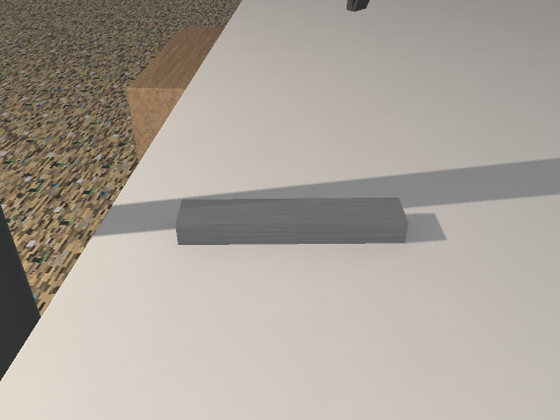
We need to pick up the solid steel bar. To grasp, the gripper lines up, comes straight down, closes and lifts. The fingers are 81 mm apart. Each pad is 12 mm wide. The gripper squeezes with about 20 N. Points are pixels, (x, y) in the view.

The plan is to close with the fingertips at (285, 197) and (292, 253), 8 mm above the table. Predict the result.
It's held firmly, and lifts cleanly.
